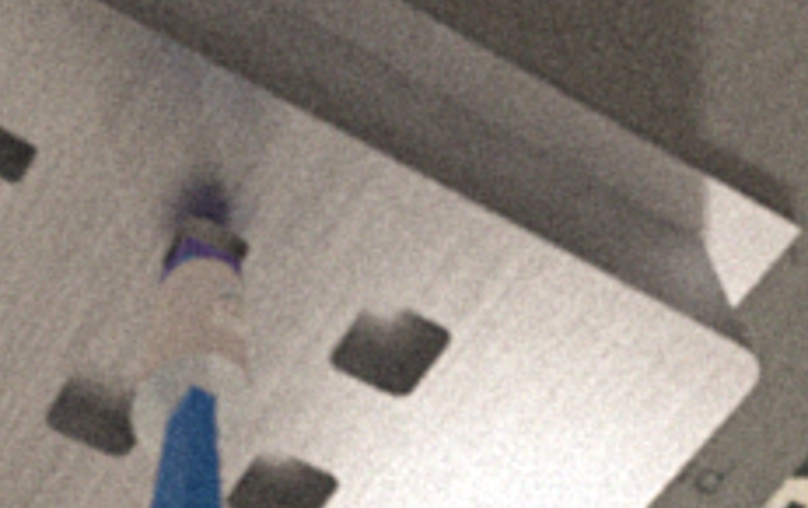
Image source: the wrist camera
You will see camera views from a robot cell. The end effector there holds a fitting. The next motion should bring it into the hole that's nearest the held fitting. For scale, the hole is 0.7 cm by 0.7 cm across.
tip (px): (200, 271)
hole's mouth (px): (204, 255)
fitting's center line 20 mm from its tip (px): (192, 390)
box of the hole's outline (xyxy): [155, 212, 254, 297]
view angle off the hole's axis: 30°
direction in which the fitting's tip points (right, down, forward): [0.00, -0.53, 0.85]
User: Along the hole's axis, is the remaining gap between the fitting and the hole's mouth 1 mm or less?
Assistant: no
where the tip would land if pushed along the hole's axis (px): (201, 255)
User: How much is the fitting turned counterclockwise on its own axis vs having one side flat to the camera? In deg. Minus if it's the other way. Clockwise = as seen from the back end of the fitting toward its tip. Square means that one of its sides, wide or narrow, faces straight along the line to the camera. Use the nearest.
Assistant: -26
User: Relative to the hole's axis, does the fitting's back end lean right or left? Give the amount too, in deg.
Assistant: 0°
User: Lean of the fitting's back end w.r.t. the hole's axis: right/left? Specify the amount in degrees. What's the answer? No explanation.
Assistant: 0°
